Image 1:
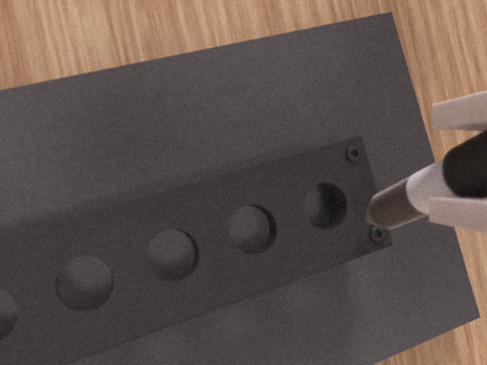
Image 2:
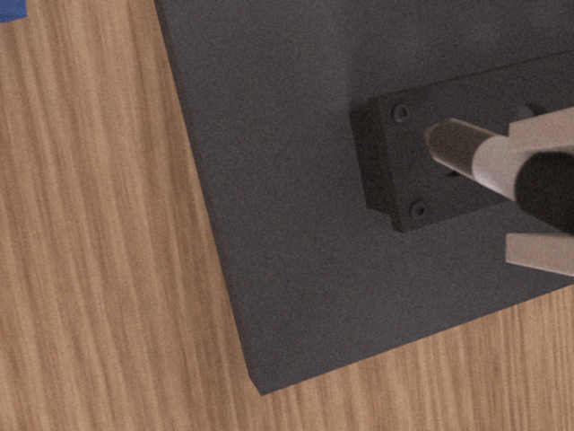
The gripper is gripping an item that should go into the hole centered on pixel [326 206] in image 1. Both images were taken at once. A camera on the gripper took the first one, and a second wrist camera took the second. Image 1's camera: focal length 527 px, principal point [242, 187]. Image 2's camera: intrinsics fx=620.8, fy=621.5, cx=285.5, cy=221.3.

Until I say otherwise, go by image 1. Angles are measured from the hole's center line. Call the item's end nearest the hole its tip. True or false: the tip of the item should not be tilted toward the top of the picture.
False

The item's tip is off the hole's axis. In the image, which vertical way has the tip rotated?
Down

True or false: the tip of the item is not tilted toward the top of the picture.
True

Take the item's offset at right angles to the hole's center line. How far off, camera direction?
11.7 mm too far from the camera.

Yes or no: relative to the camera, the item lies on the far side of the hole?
Yes

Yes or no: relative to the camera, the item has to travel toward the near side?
Yes

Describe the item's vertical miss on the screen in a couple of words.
Too far down

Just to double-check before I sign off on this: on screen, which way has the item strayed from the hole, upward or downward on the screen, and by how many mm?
Downward, 5.1 mm

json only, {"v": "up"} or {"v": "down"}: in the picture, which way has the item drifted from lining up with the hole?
{"v": "down"}
